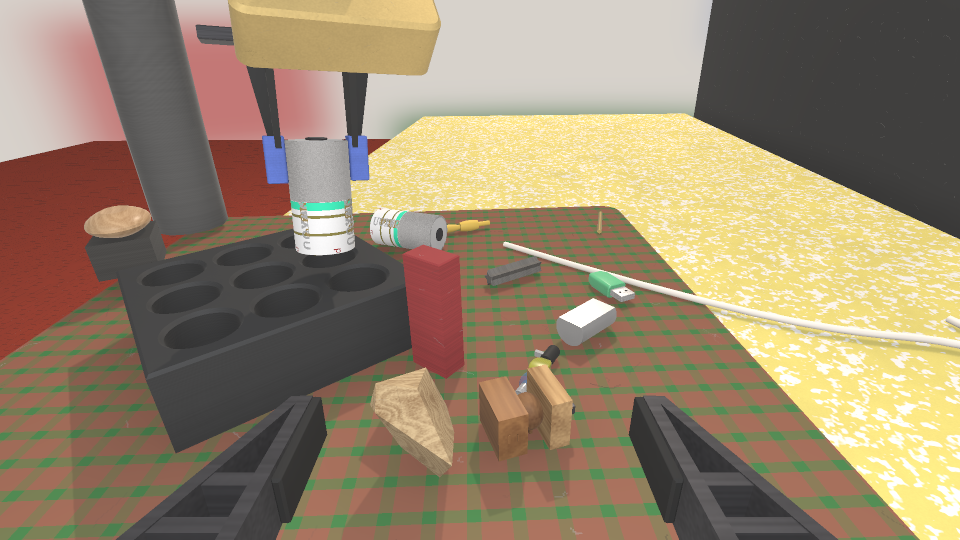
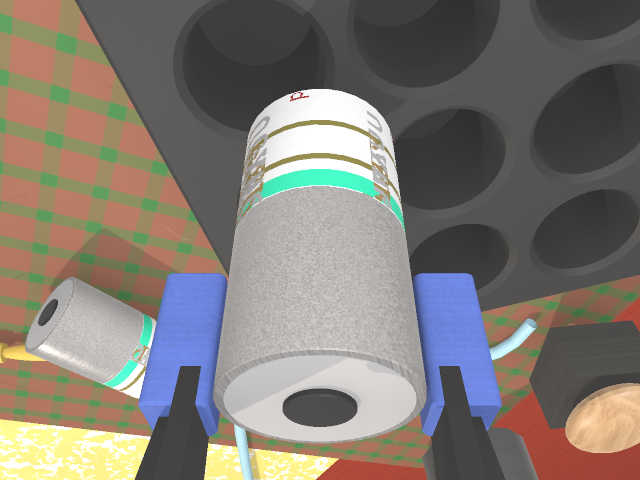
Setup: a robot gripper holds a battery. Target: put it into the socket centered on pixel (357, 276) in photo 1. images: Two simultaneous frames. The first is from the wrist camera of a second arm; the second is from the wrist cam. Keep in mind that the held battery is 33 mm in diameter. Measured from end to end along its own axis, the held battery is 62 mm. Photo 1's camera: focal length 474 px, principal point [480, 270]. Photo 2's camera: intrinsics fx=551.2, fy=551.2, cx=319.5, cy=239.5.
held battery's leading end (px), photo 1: [326, 248]
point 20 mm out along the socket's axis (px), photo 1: [352, 245]
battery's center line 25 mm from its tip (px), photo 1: [322, 205]
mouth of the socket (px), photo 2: [255, 74]
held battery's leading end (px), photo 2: [320, 150]
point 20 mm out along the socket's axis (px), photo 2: [255, 116]
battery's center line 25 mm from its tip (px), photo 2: [320, 231]
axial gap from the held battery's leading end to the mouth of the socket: 16.9 mm
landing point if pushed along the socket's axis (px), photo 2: [313, 113]
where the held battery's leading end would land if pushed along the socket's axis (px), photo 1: [330, 274]

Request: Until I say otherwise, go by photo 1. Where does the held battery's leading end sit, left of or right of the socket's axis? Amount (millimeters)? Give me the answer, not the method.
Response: 14.9 mm left

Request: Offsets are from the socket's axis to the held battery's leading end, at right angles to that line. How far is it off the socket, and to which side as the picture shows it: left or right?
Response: 14.9 mm to the left

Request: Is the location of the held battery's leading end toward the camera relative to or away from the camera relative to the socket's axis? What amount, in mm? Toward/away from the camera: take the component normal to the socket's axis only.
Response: 9.5 mm away

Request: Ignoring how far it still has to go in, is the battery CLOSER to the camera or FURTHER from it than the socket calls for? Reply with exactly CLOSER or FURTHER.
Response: FURTHER

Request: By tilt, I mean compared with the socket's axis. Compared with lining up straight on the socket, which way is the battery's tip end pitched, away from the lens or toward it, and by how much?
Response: Toward the lens, 7.0°

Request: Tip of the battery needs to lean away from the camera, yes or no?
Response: Yes
